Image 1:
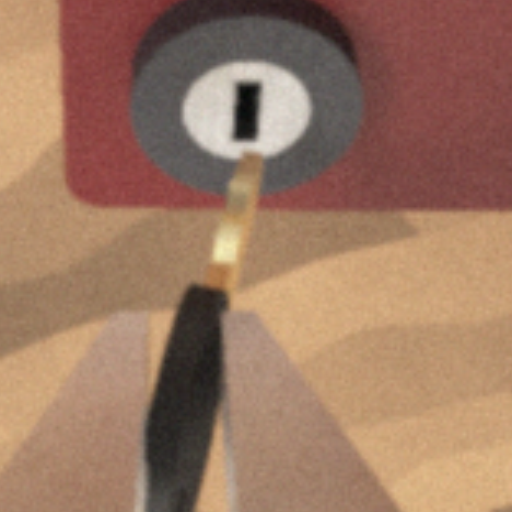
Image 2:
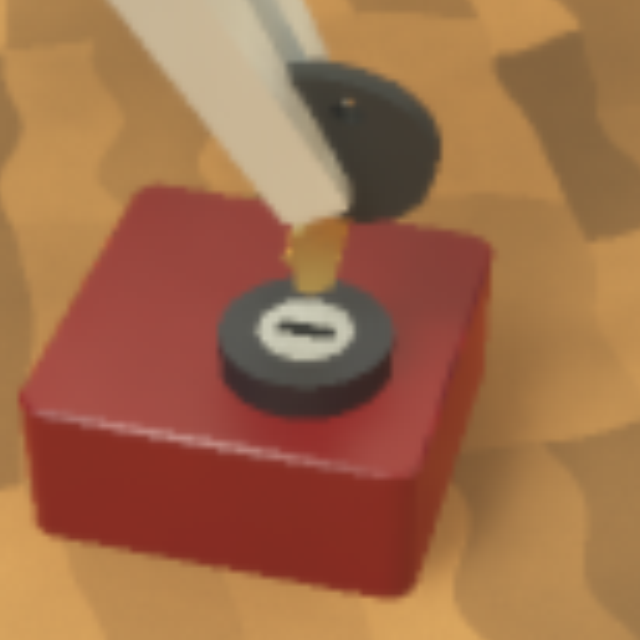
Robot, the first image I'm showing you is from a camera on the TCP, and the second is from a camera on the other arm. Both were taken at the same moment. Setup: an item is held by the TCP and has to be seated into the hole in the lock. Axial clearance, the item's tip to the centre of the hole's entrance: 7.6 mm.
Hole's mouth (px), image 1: x=246, y=111
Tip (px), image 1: x=252, y=157
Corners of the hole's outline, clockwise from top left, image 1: x=235, y=80, x=262, y=81, x=257, y=141, x=231, y=140
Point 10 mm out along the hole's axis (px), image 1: x=250, y=174
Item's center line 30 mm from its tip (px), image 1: x=186, y=414
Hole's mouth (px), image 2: x=305, y=330
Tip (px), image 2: x=304, y=286
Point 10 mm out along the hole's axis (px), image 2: x=305, y=274
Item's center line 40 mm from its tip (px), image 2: x=352, y=98
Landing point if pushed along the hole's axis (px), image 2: x=304, y=328
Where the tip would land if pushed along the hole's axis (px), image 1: x=249, y=109
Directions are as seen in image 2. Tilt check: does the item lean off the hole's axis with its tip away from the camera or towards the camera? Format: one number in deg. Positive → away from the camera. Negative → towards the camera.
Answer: 16.2
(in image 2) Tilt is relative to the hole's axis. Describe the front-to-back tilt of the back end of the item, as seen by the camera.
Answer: Leaning toward the camera
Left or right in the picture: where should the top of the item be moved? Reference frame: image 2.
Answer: Left
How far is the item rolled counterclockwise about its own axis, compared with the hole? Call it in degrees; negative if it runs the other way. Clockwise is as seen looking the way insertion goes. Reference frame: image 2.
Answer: 2.0
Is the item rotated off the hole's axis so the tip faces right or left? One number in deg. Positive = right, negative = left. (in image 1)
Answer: 14.4
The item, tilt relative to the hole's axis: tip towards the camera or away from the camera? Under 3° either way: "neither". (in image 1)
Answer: Towards
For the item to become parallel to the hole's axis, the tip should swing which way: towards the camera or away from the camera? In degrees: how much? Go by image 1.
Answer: Away, 11.5°
